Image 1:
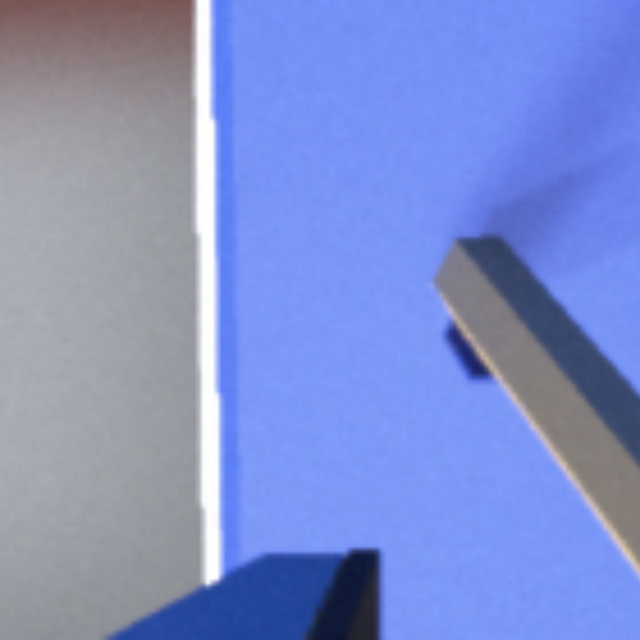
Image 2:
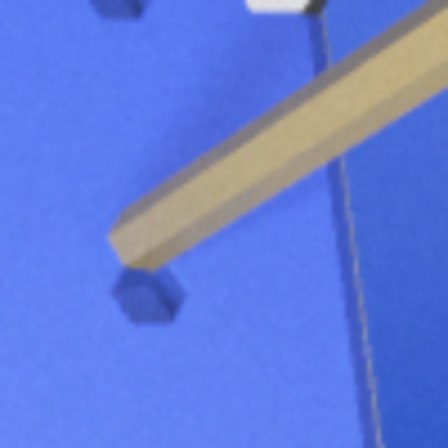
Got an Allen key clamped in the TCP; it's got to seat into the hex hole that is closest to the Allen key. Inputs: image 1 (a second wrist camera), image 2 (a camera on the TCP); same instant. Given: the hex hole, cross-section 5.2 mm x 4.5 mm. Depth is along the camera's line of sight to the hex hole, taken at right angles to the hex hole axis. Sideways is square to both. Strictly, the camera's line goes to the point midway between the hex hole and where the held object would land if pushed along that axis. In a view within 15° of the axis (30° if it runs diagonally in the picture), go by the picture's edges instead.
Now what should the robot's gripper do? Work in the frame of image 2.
Tilt the Allen key's rear end 17 deg to the left and 11 deg nearer to the camera, pivoting on its tip. Move the Allen key 3 mm to the right and 2 mm nearer to the camera. Then push it straight in.
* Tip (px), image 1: (475, 275)
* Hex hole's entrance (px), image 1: (495, 334)
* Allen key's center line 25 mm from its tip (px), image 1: (610, 443)
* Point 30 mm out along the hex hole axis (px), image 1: (409, 584)
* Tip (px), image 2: (135, 242)
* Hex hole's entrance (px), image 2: (150, 291)
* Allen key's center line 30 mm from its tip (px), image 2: (394, 72)
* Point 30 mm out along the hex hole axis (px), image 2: (244, 122)
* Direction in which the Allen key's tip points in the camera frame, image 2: [-0.34, 0.34, 0.88]
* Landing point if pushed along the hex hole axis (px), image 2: (132, 246)
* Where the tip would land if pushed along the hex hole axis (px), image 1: (477, 270)
